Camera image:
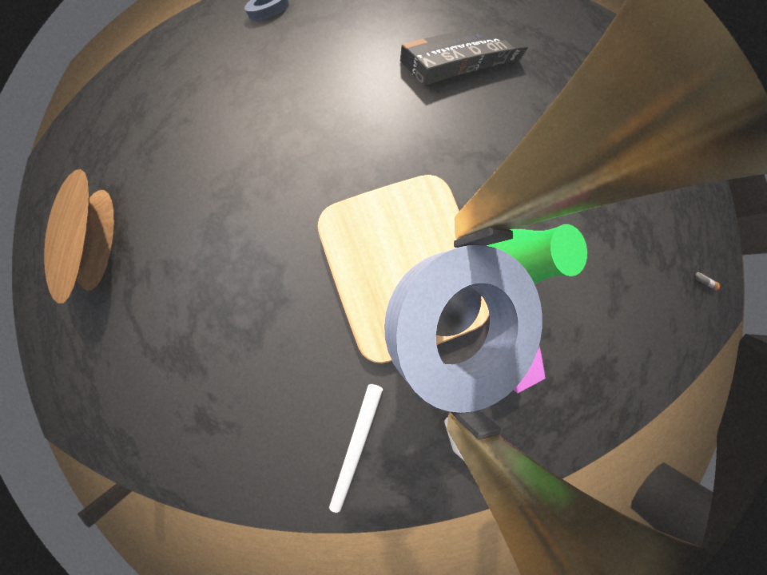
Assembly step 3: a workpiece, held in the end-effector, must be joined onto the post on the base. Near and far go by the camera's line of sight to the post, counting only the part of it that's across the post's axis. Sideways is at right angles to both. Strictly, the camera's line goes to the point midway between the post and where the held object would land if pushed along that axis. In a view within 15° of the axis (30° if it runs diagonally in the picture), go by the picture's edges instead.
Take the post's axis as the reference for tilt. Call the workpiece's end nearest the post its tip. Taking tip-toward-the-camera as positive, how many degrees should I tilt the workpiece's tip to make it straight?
-9 degrees

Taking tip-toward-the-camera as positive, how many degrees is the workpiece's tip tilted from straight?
9 degrees

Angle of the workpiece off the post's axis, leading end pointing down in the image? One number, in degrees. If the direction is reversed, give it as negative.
4

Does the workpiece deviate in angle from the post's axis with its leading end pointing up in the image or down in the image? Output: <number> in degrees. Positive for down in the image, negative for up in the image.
4

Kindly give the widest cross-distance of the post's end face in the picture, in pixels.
73 px

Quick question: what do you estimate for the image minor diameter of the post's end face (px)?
69 px

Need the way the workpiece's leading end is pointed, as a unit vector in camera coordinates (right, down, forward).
[-0.19, 0.01, 0.98]

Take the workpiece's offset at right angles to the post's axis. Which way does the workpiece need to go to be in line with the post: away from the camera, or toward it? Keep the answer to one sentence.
It needs to go toward the camera.

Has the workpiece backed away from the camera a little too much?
Yes

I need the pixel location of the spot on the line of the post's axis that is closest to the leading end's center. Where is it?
(454, 301)

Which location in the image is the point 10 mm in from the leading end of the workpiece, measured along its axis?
(474, 330)

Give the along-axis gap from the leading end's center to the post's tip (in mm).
7 mm

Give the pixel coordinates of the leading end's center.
(455, 324)

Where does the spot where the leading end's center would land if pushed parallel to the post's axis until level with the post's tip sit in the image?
(448, 321)

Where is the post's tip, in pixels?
(447, 300)
